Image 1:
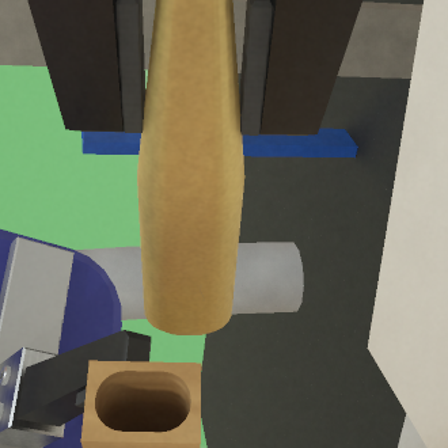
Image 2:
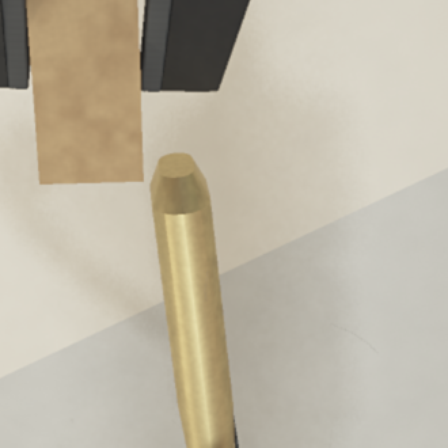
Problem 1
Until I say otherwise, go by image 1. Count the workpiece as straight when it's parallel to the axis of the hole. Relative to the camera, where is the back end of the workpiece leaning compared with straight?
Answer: Away from the camera
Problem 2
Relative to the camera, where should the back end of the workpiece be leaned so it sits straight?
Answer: Toward the camera
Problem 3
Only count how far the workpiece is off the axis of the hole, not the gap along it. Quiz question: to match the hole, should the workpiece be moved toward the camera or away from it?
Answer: Toward it
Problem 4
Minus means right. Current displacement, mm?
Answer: -7.1 mm
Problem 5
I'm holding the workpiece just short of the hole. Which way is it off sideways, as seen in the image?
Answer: Right.
